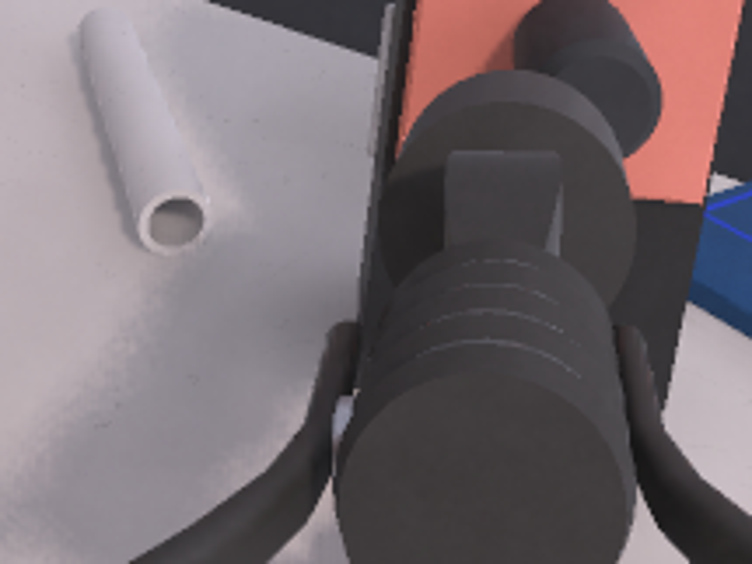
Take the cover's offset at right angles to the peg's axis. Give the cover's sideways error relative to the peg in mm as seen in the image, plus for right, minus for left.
-15.1 mm
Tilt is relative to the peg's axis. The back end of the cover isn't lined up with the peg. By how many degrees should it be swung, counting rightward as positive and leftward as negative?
+3°
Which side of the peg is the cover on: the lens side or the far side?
the far side
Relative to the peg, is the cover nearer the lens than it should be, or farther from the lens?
Farther
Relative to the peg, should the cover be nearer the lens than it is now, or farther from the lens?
Nearer
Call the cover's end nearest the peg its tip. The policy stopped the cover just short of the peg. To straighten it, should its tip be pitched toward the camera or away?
Its tip should be pitched toward the camera.
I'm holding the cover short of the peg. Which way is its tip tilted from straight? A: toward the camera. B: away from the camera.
B
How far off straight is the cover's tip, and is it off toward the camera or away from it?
12°, away from the camera
